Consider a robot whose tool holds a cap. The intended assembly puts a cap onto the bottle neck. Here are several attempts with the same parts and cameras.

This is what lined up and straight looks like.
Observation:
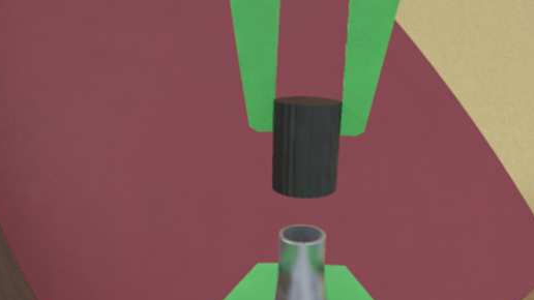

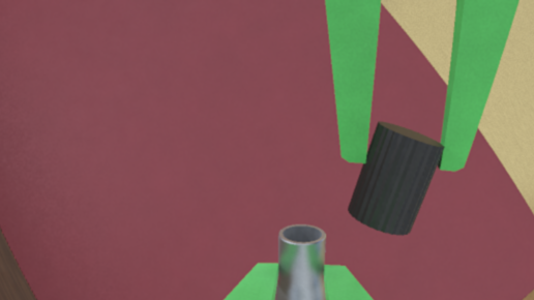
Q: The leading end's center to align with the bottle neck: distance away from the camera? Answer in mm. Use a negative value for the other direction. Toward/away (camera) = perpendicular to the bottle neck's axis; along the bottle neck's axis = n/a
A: 10

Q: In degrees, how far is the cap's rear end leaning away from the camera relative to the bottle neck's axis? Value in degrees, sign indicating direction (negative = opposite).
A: 2.3
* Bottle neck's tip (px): [302, 233]

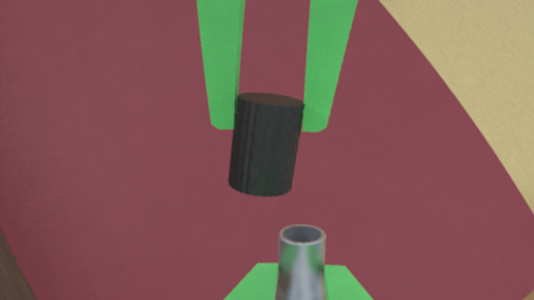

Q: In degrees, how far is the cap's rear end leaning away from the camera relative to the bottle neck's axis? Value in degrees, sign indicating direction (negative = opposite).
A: -2.3
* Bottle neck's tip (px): [302, 233]

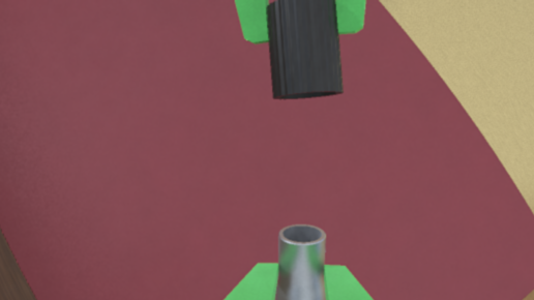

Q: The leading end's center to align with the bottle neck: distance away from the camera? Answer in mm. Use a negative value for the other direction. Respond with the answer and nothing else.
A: 3

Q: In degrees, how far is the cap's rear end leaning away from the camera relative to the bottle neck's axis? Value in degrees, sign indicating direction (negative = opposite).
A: 12.2
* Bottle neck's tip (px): [302, 233]

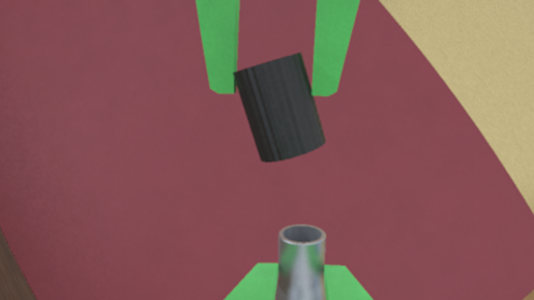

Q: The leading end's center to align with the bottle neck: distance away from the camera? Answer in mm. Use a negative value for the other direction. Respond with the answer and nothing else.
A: 3
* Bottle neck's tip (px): [302, 233]

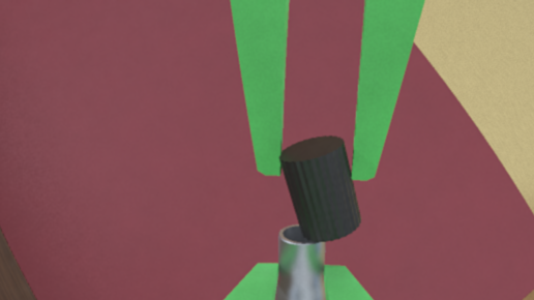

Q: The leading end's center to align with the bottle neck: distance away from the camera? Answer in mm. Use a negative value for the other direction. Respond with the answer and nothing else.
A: -1

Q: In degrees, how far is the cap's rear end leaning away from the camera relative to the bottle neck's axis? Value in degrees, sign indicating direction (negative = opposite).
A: -5.6
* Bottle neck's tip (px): [302, 233]

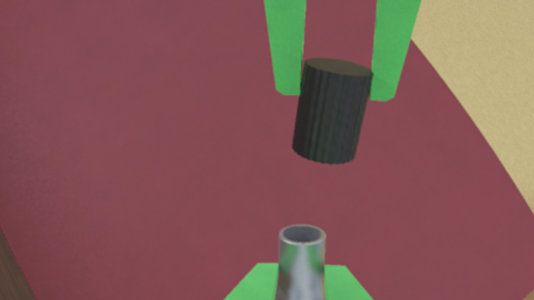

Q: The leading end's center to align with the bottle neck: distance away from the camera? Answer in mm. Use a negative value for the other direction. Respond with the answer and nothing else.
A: -5

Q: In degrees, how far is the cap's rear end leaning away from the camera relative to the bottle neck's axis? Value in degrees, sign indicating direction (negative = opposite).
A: -9.5
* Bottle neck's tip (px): [302, 233]

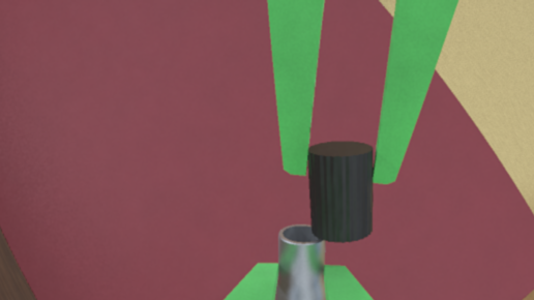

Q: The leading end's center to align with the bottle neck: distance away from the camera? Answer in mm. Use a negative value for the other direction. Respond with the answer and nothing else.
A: -1

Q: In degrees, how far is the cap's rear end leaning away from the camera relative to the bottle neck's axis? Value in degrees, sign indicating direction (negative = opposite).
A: 0.0
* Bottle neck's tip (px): [302, 233]
